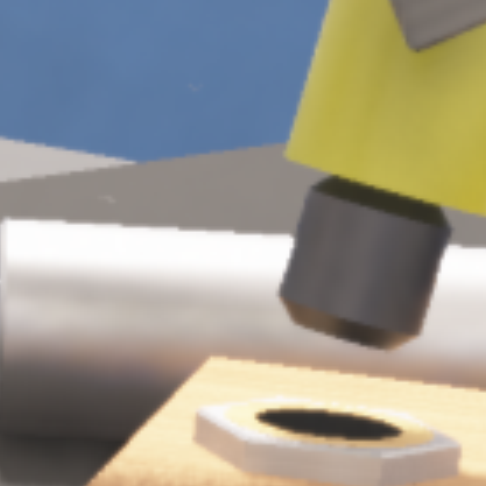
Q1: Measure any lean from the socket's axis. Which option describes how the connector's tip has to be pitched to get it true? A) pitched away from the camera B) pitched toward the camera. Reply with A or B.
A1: A
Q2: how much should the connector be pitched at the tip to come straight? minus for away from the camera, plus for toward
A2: -5.0°
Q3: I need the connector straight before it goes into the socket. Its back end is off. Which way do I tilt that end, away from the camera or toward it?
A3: Toward the camera.
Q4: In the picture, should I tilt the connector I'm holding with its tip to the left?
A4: No
